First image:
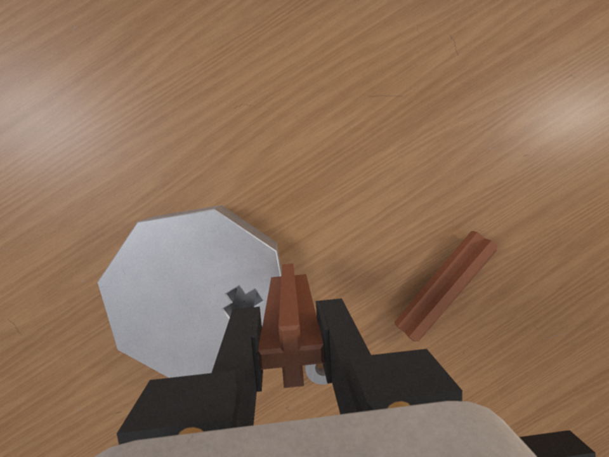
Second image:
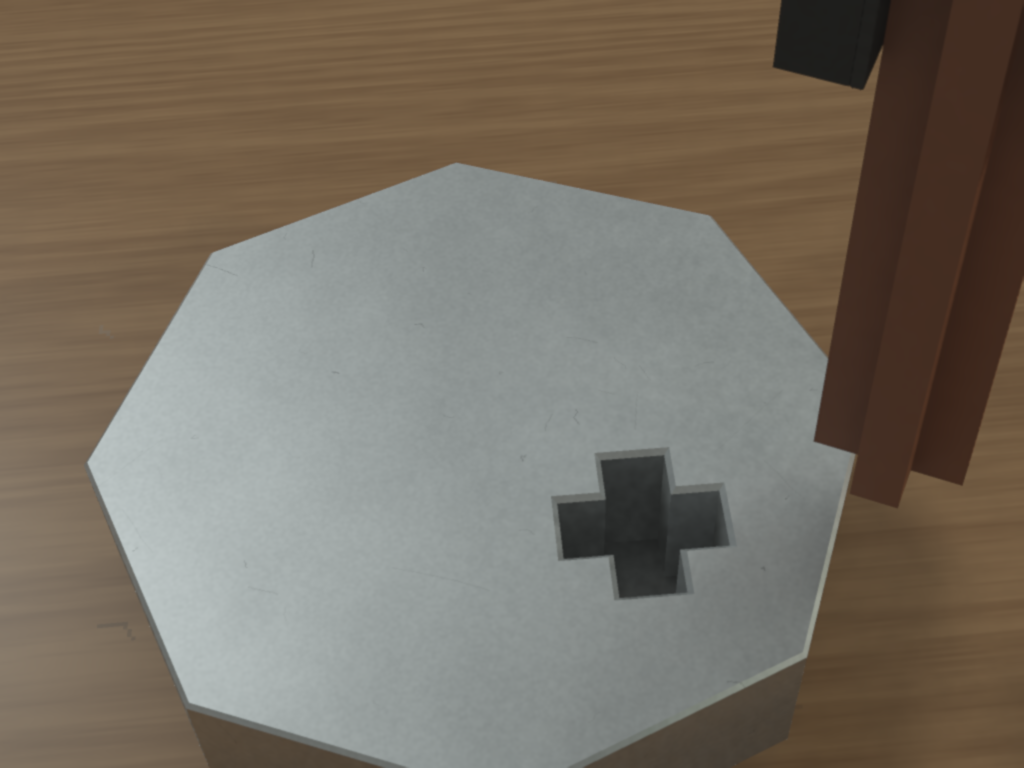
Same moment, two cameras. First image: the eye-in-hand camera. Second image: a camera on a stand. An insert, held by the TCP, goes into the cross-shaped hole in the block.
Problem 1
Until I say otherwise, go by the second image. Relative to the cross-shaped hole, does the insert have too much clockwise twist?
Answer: Yes.
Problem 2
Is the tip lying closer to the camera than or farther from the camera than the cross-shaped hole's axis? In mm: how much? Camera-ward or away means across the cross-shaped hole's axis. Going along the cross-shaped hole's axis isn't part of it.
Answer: 12 mm farther
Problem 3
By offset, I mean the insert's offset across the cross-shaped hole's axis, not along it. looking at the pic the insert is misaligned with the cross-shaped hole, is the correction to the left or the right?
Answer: to the left
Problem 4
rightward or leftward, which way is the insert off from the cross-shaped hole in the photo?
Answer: rightward
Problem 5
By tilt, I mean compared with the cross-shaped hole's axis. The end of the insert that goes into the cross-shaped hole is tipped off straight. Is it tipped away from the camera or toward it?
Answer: toward
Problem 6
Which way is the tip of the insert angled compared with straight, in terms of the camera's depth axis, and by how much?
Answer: Toward the camera, 4°
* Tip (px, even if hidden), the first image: (289, 280)
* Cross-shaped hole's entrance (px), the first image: (243, 305)
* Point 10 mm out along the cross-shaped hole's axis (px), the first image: (241, 312)
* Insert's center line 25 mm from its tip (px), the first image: (289, 294)
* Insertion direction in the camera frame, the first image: [-0.09, -0.17, 0.98]
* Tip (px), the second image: (891, 451)
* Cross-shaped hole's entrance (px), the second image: (642, 521)
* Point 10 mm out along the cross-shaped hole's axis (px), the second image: (645, 481)
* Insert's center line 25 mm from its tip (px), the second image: (921, 326)
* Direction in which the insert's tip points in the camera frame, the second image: [0.02, 0.67, 0.74]
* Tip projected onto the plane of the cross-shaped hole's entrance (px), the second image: (880, 494)
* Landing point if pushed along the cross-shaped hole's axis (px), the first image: (288, 274)
